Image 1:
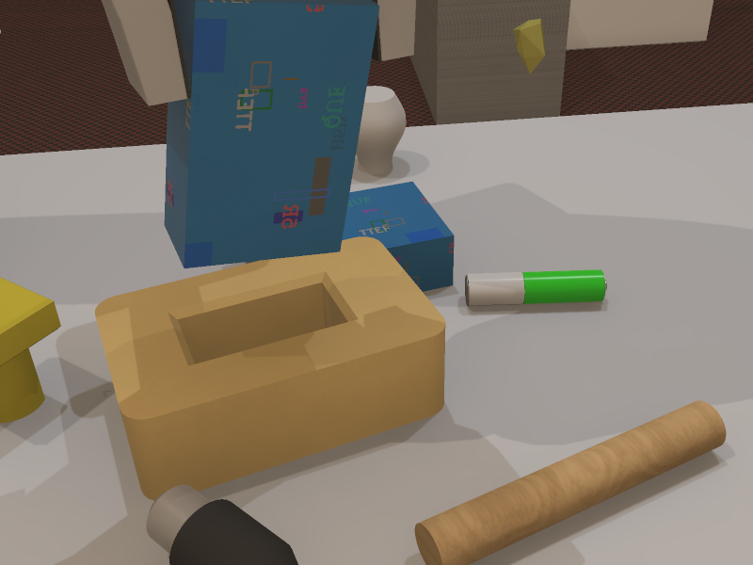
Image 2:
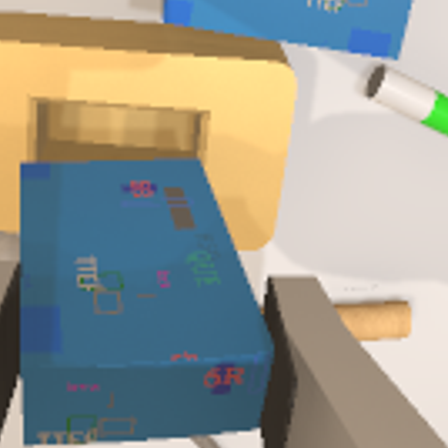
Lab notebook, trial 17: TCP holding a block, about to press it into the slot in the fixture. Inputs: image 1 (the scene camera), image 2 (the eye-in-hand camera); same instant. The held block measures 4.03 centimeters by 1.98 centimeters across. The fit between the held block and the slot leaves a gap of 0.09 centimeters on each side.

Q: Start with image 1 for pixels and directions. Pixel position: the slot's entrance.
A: (261,315)

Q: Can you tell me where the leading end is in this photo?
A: (252,239)

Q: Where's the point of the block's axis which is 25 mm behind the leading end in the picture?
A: (261,150)

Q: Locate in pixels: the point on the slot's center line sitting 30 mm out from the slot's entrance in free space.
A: (249,219)

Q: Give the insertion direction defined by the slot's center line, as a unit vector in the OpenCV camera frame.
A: [0.03, 0.83, 0.56]

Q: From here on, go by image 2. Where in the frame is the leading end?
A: (109,197)

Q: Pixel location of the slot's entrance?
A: (116,149)

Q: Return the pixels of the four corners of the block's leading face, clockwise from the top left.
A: (19,161), (199,157), (192,228), (21,233)

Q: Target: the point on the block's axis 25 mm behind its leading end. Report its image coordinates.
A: (121,264)

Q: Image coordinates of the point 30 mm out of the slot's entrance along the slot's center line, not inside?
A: (107,206)

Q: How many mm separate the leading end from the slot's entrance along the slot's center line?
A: 24.6 mm

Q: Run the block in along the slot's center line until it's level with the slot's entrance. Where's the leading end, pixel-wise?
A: (116,152)

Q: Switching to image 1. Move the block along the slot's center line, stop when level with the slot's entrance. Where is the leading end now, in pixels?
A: (262,316)

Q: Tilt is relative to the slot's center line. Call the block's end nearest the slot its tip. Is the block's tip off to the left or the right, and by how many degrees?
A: The left, 11°

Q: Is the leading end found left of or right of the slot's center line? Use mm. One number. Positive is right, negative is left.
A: 0.2

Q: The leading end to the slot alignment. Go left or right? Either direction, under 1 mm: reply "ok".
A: ok

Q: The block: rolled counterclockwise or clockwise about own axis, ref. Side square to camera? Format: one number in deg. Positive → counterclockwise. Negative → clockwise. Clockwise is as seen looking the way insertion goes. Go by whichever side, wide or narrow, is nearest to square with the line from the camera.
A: 21

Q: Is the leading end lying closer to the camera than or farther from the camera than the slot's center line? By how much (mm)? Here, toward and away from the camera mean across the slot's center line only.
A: 0.7 mm closer

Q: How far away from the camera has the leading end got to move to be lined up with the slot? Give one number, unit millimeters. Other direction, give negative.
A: 0.7

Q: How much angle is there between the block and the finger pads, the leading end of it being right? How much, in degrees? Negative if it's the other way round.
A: -10

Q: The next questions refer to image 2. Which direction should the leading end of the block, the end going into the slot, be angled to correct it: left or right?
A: right

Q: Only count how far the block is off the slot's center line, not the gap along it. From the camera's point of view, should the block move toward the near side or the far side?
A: Toward the near side.

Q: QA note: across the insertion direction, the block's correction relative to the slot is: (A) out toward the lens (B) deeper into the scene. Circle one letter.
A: A
